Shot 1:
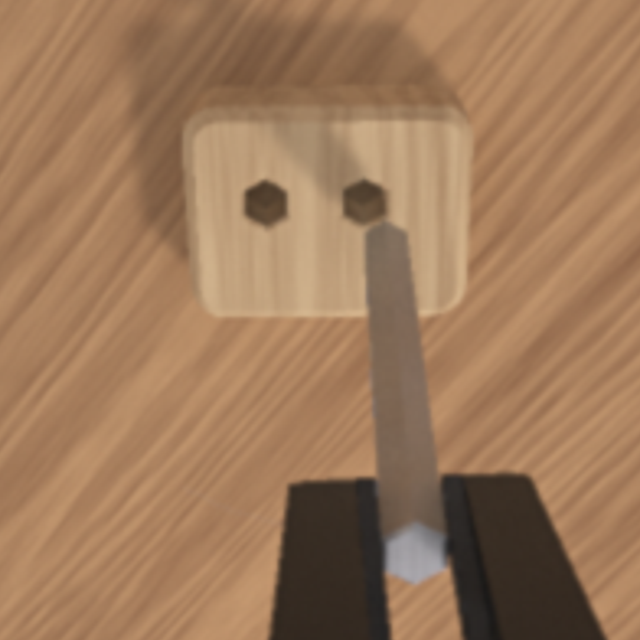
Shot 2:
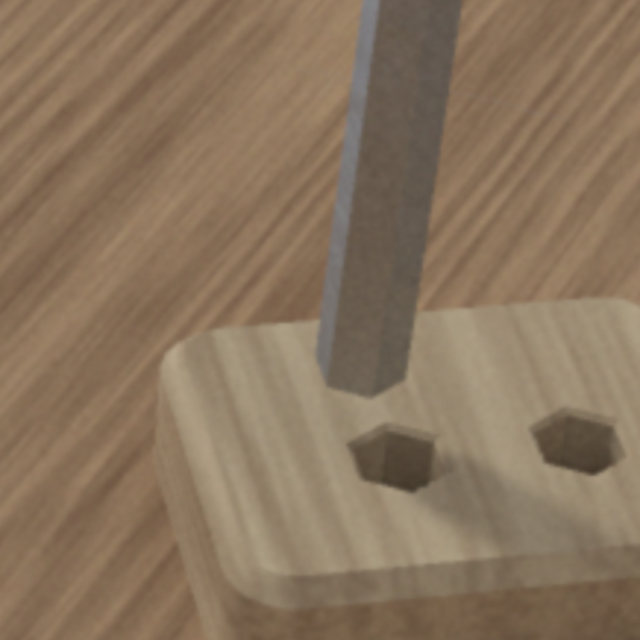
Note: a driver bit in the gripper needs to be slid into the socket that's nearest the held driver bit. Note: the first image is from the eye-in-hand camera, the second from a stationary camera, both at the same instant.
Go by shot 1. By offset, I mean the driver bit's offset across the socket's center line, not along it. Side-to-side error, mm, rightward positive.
2.2 mm
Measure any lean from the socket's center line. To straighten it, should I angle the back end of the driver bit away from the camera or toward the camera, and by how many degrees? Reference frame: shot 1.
Away from the camera, 2 degrees
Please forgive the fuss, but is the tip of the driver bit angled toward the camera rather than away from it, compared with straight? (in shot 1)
No
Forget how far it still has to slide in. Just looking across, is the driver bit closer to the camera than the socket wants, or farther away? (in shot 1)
farther away
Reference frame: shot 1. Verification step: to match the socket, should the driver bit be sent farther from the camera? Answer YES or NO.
NO
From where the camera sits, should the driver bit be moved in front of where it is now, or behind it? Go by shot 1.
in front
